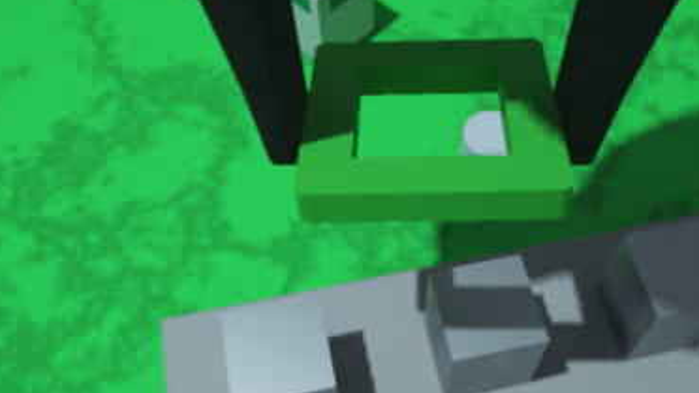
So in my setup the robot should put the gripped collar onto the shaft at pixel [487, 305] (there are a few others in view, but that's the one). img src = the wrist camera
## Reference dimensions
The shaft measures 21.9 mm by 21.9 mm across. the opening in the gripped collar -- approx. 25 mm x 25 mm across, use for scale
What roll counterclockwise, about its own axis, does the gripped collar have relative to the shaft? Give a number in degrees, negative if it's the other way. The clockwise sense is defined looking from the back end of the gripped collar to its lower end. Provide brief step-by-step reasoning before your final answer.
Across its lower end, its midline runs from (310, 139) to (552, 134)
Matched to the shaft, that would run from (310, 157) to (545, 118)
So it's rolled about 13° clockwise
=> -13

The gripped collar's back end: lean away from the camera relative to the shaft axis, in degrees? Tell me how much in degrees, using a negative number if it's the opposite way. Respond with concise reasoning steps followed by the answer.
If it were straight, the gripped collar would be seen about 37° from end-on
It's seen about 52° from end-on
Its back end leans 52 - 37 = 15° farther from the camera, so its lower end points closer to the camera
=> 15

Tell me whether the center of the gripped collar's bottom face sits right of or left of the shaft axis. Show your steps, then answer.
Lower end at (430, 137), shaft at (487, 305)
Gap along the axis ≈ 50.8 mm
Pushed straight on, it lands at (420, 271)
Its miss has a component of 72.4 px left
Scale that way ≈ 4.43 px/mm
Offset = 72.4 / 4.43 = 16.3 mm
=> left

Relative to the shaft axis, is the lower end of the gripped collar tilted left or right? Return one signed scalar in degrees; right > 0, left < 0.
5

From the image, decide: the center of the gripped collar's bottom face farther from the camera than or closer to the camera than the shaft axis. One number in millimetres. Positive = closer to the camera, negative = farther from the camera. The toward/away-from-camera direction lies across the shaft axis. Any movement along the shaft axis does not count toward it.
-5.6

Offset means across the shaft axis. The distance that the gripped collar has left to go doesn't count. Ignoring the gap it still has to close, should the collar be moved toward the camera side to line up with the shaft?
Yes
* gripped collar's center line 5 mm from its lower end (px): (430, 113)
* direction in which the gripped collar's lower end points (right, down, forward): [0.03, 0.70, 0.71]
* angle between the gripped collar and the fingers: 15 degrees
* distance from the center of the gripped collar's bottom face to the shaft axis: 17.3 mm
